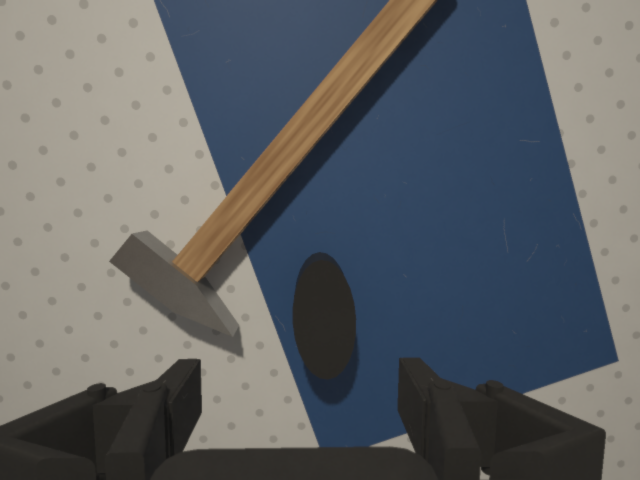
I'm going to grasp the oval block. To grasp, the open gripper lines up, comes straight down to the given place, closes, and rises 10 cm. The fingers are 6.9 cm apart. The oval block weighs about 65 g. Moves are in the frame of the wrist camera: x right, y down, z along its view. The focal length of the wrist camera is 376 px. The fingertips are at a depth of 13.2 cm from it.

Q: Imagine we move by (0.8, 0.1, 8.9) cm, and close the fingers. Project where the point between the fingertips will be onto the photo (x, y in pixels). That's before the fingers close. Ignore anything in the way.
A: (322, 328)

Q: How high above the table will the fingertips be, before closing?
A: 3.8 cm

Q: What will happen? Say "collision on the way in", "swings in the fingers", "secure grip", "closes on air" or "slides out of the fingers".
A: closes on air

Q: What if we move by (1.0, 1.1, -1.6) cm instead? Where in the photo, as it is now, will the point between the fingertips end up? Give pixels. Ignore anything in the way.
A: (331, 439)

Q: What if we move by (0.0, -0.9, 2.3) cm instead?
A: (303, 341)

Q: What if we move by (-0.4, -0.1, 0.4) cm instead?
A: (289, 376)

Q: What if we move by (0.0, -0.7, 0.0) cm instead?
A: (300, 366)
